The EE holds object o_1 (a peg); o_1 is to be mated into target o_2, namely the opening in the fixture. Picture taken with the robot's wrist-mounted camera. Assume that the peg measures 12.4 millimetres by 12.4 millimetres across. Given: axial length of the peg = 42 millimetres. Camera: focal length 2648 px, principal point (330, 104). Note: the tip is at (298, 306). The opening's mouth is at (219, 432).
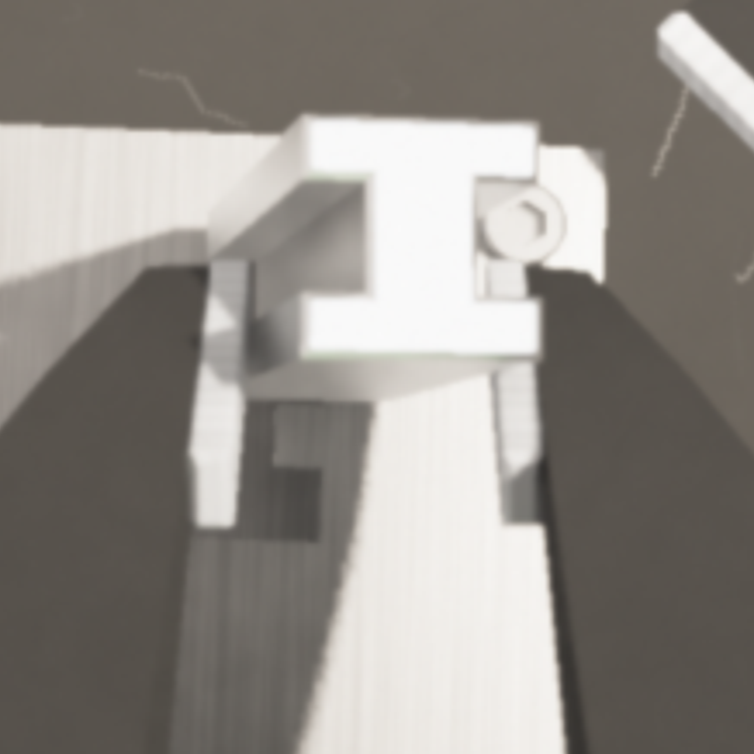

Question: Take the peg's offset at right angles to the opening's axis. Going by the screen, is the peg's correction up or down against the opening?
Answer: The correction is down on the screen.
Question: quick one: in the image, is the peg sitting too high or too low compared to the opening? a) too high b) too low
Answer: a
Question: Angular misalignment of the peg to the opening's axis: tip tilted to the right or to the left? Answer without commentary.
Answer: left
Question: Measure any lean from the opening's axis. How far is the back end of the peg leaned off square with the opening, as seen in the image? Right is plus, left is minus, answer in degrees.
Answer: 7°
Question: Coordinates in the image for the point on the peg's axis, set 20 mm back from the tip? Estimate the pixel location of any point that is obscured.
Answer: (349, 278)
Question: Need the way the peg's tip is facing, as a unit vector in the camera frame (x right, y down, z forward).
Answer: [-0.16, 0.16, 0.97]
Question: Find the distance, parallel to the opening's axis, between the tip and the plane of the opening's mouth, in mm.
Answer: Unclear when looking along the axis: about 0 to 17 mm. A look from the side would settle it.
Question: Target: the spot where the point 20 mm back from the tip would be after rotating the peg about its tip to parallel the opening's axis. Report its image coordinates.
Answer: (306, 274)
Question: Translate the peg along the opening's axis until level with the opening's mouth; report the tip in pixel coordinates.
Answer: (297, 311)
